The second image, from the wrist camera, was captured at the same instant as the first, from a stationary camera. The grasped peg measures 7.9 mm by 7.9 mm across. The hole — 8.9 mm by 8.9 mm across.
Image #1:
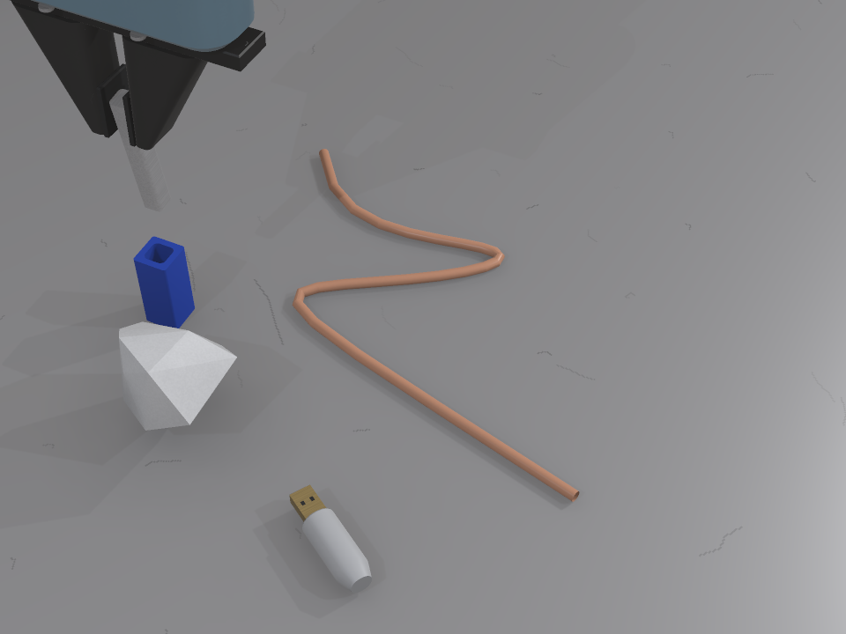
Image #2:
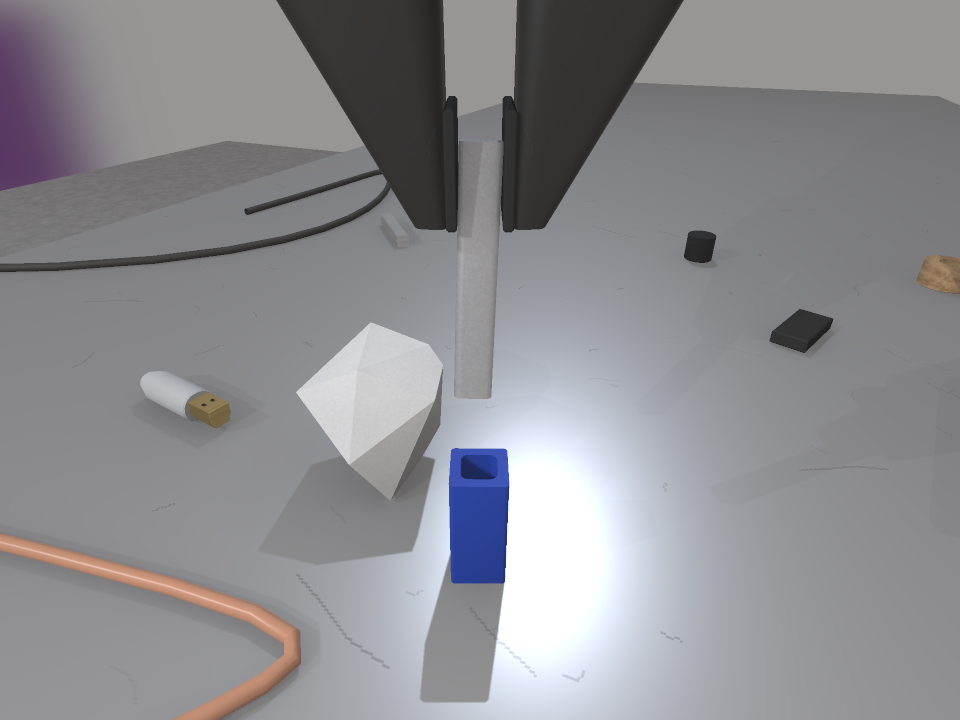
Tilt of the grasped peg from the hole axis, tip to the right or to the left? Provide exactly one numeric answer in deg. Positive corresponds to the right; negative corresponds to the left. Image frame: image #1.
+5

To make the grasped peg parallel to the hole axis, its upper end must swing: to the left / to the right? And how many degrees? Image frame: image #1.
right, 5°

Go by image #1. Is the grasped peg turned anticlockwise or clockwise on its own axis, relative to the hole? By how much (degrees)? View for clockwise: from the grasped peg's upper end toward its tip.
0°

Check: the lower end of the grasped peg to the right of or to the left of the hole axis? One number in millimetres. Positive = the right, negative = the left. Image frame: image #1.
+3

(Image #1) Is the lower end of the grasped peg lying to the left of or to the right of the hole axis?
right

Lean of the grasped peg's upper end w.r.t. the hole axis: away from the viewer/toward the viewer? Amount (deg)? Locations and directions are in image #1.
toward, 4°

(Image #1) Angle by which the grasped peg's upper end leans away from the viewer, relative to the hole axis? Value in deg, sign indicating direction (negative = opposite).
-4

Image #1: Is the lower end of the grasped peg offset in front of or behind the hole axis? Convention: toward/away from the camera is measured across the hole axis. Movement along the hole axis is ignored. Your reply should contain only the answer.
behind

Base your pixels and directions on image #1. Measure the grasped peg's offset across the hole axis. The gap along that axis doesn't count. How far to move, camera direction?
1 mm toward the camera.
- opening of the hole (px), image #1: (158, 253)
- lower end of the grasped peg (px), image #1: (157, 201)
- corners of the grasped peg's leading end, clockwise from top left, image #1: (154, 191), (172, 197), (161, 212), (142, 206)
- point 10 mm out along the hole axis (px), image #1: (155, 233)
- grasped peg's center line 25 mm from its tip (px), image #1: (141, 153)
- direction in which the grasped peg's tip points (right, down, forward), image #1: [0.07, 0.61, 0.79]
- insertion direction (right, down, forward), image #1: [0.00, 0.68, 0.73]
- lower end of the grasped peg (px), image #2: (472, 390)
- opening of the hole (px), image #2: (479, 466)
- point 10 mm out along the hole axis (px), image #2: (479, 433)
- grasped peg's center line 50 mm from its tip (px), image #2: (481, 144)
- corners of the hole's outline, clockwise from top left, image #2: (461, 454), (497, 455), (498, 479), (460, 479)
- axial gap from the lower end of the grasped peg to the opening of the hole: 24 mm
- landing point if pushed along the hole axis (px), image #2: (472, 475)
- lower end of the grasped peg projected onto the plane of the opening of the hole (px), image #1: (166, 249)

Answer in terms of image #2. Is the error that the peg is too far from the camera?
No

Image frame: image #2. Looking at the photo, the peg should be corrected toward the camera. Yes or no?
No
